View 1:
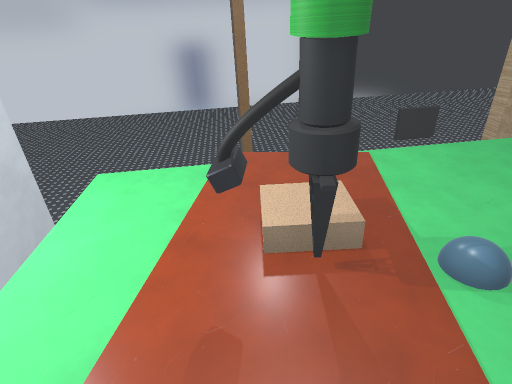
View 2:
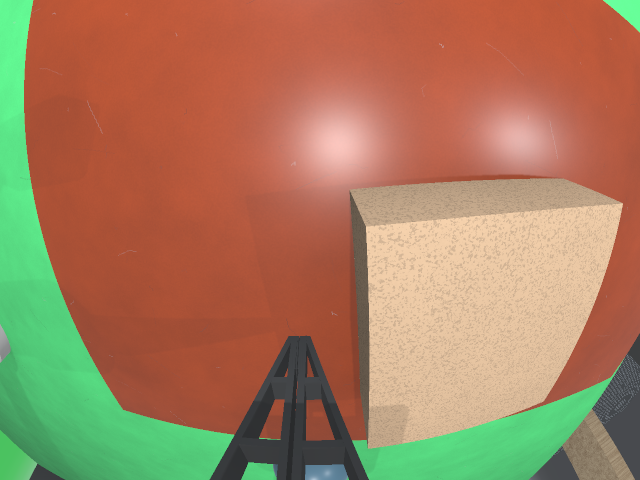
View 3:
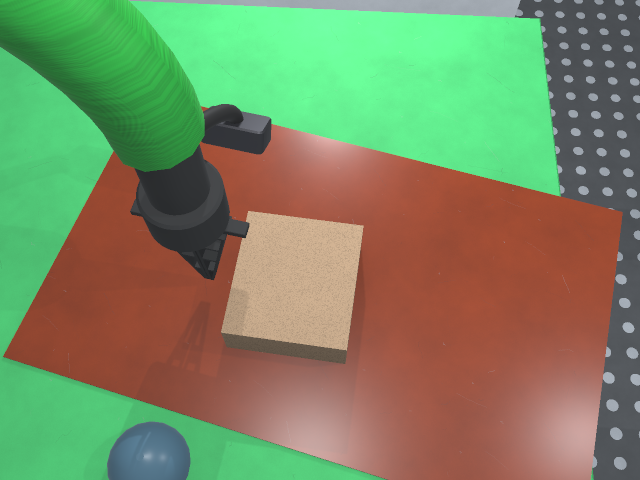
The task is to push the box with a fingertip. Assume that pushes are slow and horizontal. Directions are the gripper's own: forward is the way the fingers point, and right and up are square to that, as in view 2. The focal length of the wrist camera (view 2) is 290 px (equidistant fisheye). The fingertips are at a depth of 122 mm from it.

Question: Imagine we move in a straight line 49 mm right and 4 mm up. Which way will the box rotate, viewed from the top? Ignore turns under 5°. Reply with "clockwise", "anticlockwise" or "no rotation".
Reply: no rotation

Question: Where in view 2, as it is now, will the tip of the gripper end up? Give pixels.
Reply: (410, 331)

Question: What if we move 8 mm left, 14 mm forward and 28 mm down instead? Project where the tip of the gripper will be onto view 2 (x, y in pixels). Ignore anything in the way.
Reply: (289, 360)
